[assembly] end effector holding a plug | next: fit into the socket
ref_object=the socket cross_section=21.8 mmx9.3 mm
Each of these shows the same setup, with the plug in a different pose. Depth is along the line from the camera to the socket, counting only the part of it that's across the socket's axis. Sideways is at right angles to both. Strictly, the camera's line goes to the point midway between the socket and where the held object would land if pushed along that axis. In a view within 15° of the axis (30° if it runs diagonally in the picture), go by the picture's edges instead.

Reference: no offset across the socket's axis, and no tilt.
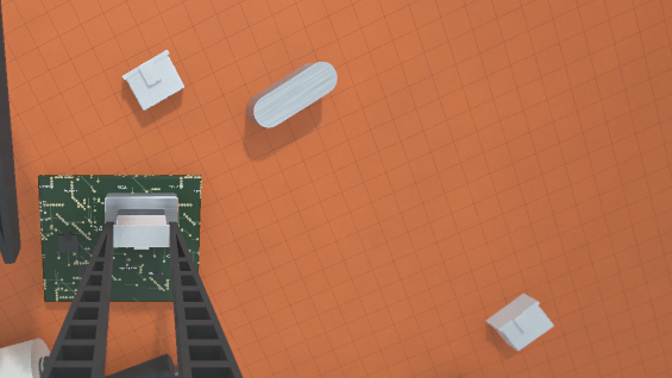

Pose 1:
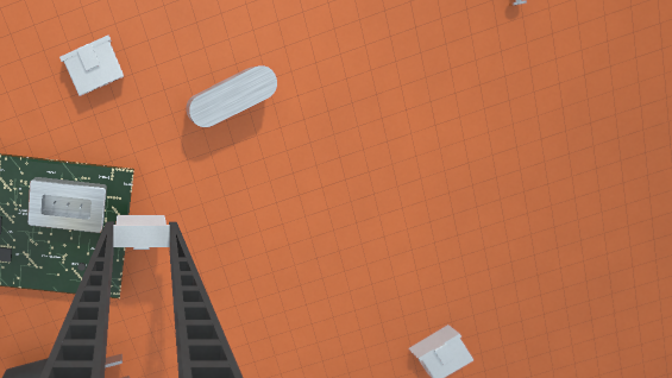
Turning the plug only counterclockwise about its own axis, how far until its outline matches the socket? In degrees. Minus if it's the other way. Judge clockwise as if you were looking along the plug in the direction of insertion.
-7
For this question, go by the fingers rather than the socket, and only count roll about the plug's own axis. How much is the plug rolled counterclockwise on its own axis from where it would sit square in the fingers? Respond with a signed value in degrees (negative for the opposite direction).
0
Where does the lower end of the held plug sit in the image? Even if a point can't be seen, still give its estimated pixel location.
(140, 224)
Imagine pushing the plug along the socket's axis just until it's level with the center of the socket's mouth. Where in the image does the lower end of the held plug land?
(140, 222)
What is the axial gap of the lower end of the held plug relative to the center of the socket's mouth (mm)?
3

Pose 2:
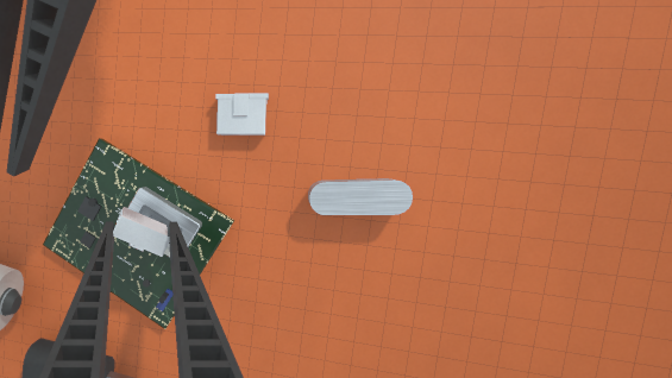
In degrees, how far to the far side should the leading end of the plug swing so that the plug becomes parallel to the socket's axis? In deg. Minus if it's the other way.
-11
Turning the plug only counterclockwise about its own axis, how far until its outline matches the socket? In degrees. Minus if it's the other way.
-5
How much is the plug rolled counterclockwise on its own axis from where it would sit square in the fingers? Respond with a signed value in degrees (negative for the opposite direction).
-24
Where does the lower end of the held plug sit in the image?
(141, 224)
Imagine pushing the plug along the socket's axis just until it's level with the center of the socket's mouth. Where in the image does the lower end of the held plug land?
(148, 220)
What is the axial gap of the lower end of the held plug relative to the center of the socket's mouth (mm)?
12

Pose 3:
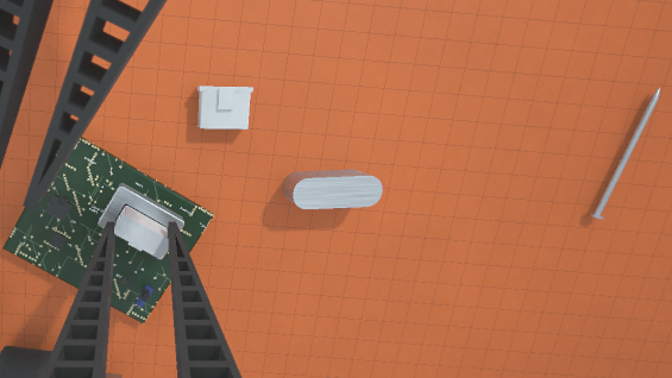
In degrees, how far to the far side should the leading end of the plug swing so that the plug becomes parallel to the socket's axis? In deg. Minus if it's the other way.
0
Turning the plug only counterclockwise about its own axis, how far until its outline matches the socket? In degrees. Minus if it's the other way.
0
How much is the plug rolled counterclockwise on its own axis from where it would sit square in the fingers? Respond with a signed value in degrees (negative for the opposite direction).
-30
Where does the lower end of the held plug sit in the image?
(141, 224)
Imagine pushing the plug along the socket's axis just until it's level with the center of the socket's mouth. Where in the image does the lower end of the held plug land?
(141, 224)
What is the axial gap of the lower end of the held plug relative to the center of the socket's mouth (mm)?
0

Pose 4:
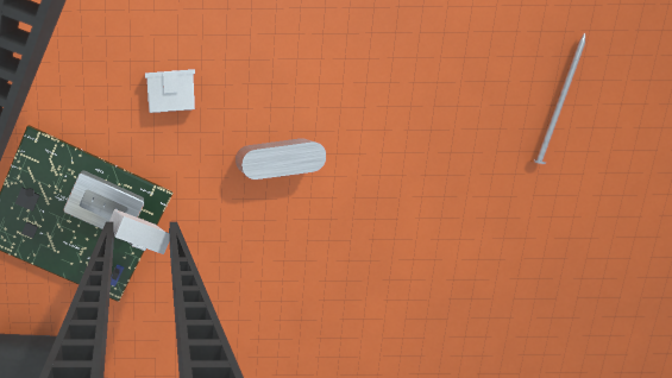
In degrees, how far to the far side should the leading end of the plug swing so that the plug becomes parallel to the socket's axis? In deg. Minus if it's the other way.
-6
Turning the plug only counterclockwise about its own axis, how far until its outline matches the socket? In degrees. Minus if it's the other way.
-1
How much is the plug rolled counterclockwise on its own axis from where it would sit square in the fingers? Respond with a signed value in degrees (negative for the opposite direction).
-24
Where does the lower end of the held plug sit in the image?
(131, 225)
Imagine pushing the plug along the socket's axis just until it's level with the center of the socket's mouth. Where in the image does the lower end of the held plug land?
(132, 215)
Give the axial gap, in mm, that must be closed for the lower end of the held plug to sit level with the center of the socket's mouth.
Hard to tell from nearly end-on: about 7 to 31 mm. A look from the side would settle it.

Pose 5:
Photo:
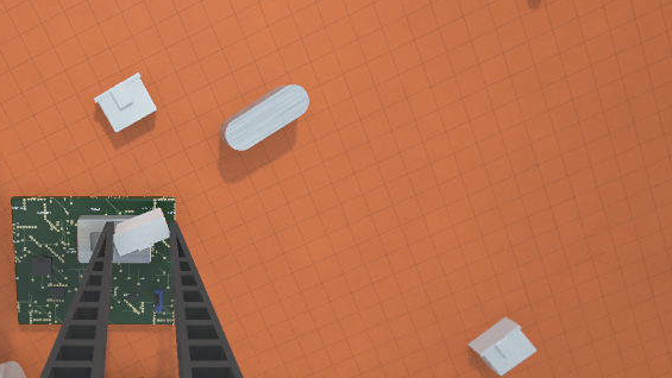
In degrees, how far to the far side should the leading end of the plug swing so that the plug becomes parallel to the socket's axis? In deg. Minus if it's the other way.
1
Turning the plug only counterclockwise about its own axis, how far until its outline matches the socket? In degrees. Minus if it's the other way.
-22
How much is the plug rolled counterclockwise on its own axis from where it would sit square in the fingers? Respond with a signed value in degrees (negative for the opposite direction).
22
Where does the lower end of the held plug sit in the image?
(141, 224)
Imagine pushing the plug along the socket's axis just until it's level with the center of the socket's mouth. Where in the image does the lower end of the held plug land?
(141, 222)
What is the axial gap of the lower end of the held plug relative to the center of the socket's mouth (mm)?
4

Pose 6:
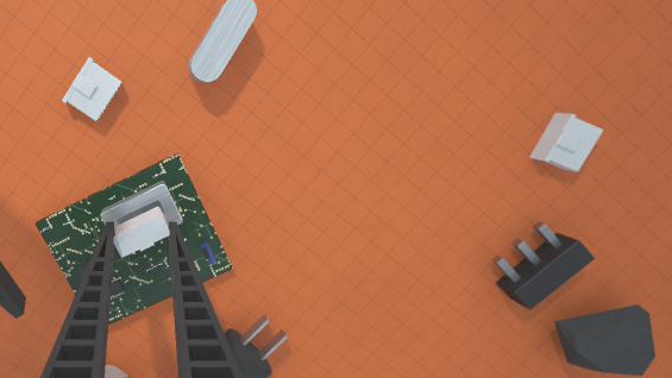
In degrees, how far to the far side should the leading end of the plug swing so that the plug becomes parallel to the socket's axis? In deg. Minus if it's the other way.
0
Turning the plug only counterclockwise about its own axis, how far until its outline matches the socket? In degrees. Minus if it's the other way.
0
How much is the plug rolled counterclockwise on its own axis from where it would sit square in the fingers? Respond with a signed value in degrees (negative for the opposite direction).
26
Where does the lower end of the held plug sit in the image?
(141, 224)
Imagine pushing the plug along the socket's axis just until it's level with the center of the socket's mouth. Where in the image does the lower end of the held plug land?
(141, 218)
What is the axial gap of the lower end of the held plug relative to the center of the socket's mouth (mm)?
10
